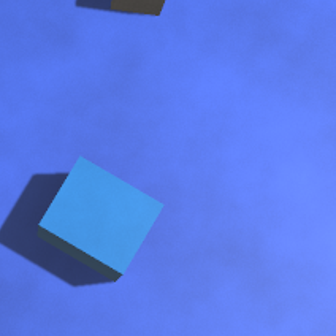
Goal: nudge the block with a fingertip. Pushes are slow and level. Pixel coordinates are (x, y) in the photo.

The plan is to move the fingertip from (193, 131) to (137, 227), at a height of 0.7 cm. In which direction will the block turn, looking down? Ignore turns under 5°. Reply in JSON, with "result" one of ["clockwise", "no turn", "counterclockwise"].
{"result": "clockwise"}
